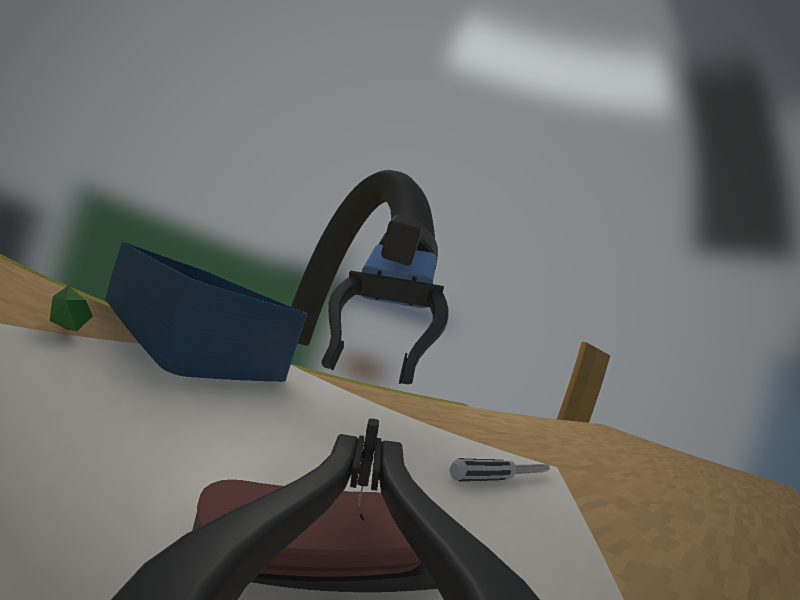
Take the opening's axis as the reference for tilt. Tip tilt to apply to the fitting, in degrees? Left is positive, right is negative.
+2°
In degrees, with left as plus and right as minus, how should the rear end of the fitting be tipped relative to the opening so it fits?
-2°
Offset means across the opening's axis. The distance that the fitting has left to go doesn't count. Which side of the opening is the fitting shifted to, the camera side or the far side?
The far side, 7 mm.
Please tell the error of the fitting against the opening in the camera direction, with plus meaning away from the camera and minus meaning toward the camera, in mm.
+7 mm
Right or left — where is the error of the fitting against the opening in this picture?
Left
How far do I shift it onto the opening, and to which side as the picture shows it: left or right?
2 mm to the right
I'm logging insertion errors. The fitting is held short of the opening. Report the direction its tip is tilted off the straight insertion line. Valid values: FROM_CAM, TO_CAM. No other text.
FROM_CAM
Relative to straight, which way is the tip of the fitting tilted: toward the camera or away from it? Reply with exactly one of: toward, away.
away
